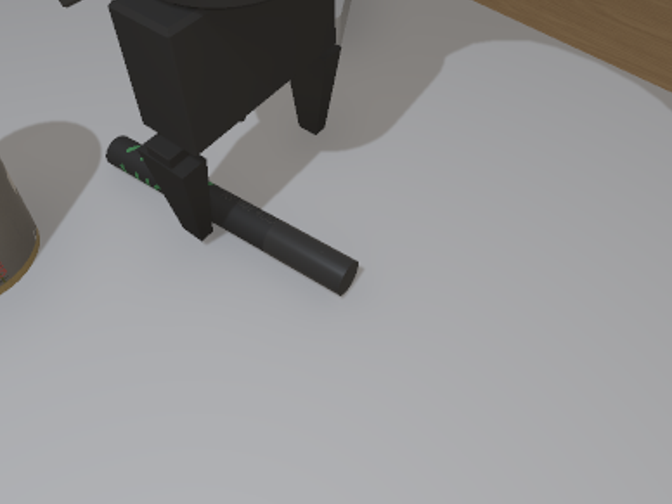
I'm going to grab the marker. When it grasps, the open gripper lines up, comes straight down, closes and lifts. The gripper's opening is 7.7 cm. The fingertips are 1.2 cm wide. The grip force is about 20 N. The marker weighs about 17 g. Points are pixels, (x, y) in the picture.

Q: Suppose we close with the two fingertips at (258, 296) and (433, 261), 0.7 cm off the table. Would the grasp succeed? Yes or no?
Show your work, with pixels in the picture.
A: Way in: clear.
The fingers overlap it by 0.9 cm from their tips.
They meet a corner or a slope.
That's too steep for friction to hold.
Answer: No
